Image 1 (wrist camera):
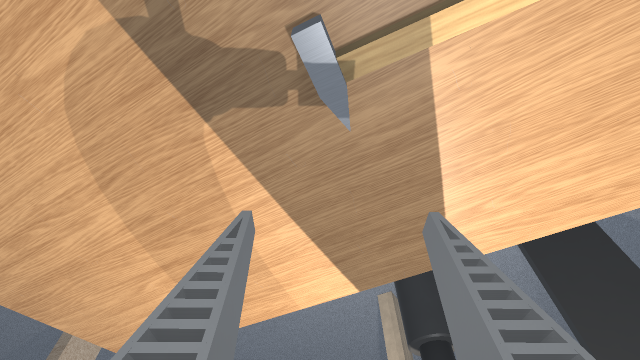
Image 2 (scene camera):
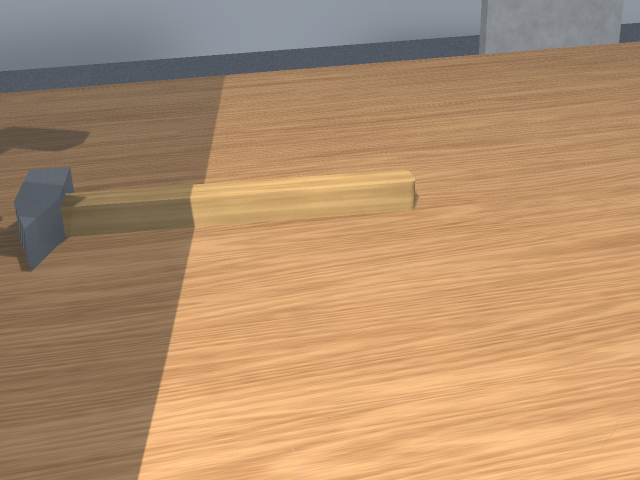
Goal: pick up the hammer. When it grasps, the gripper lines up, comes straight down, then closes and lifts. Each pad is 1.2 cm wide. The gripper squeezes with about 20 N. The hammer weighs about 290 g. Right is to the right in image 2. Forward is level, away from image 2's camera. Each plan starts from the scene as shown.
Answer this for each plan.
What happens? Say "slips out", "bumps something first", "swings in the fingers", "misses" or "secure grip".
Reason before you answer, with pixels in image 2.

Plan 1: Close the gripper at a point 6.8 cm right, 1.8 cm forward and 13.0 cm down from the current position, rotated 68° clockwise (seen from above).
Open fingertips: [174, 157] and [167, 205]
Their height above the table: 2.5 cm
Way in: clear.
Between the pads: nothing. They close 0.8 cm short of it.
Answer: misses

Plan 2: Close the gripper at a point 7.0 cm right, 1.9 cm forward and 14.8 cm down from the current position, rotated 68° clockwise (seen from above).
Open fingertips: [182, 184] and [175, 235]
Their height above the table: 0.7 cm
Way in: clear.
The fingers overlap it by 0.9 cm from their tips.
Width at the pads: 2.0 cm
Once gripped, the pads press on it head-on.
Weight: about 290 g
Center of mass: [69, 208], 5.7 cm horizontally from the middle of where it's gripped
The pads can hold that.
Answer: secure grip
